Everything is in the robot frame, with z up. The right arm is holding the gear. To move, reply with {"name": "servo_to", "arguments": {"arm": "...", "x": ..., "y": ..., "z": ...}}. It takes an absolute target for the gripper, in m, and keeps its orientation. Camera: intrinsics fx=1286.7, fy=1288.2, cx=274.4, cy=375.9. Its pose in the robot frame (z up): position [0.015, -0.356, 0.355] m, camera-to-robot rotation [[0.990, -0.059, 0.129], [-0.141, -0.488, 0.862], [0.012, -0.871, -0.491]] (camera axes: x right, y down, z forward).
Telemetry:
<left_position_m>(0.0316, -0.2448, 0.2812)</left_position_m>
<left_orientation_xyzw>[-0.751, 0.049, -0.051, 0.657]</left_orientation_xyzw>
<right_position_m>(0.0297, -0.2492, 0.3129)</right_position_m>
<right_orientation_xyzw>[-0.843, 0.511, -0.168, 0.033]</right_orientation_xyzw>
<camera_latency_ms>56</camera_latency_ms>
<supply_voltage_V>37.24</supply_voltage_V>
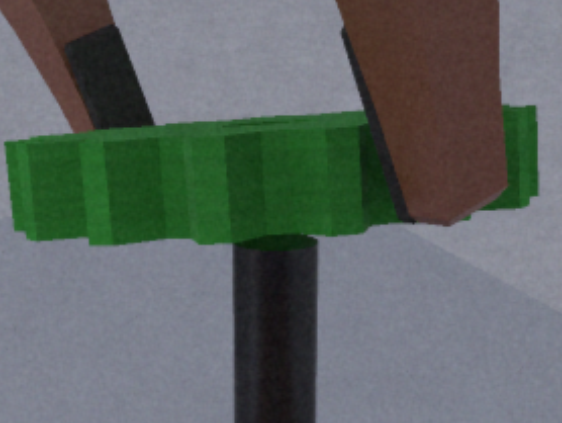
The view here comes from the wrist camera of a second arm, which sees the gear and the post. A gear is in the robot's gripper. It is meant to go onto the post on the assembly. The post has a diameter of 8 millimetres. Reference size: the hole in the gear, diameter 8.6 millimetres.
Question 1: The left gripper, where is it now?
(0.0316, -0.2448, 0.2812)
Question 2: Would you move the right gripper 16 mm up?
{"name": "servo_to", "arguments": {"arm": "right", "x": 0.0297, "y": -0.2492, "z": 0.3289}}
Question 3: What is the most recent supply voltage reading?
37.24 V
